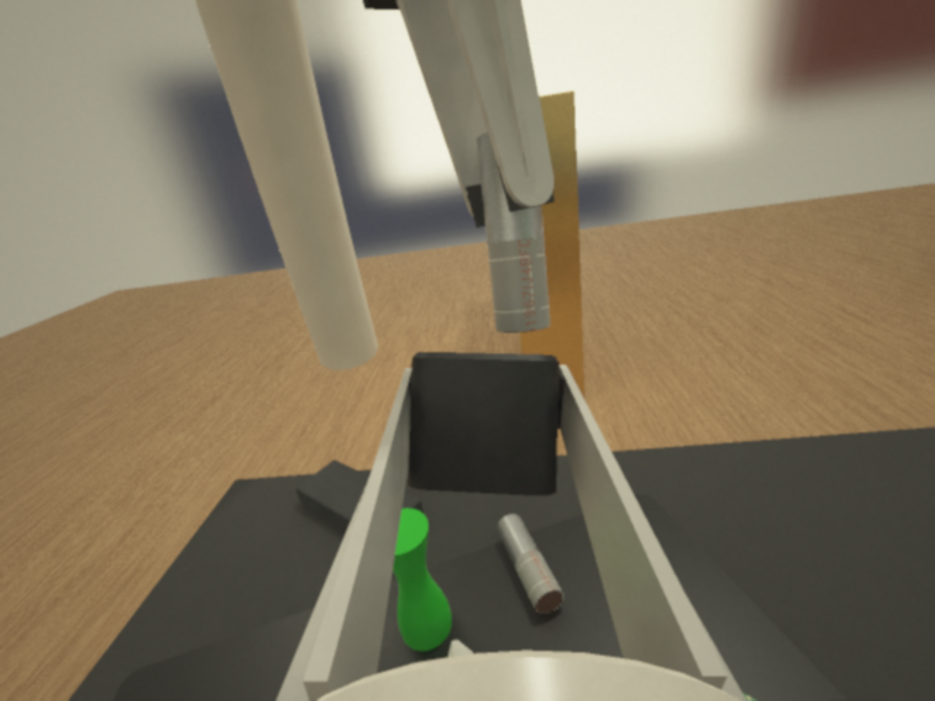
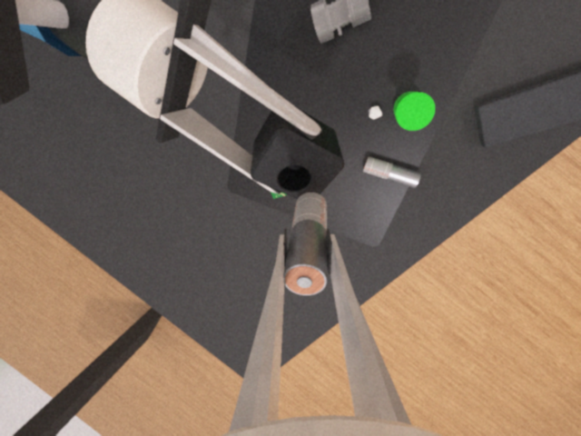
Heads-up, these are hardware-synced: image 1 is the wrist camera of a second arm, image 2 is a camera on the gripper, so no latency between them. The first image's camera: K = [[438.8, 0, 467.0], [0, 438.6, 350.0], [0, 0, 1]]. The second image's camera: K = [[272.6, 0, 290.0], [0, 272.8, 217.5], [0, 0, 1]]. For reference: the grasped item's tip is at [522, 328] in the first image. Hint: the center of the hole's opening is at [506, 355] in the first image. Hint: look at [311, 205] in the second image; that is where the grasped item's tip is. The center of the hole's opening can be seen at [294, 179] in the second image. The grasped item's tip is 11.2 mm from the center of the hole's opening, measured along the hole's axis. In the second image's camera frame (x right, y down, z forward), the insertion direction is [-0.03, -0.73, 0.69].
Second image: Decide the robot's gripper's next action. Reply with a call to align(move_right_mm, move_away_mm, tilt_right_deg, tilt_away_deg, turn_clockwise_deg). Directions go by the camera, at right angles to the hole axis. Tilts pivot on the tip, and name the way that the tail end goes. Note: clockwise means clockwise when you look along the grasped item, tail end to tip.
align(-9.8, -15.2, 7, 14, 0)
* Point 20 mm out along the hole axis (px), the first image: [507, 298]
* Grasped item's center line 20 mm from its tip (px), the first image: [518, 276]
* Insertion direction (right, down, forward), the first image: [-0.03, 1.00, -0.03]
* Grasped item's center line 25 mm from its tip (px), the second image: [309, 226]
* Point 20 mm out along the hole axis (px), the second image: [295, 199]
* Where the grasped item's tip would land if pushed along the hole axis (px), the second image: [310, 194]
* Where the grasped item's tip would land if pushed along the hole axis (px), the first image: [522, 357]
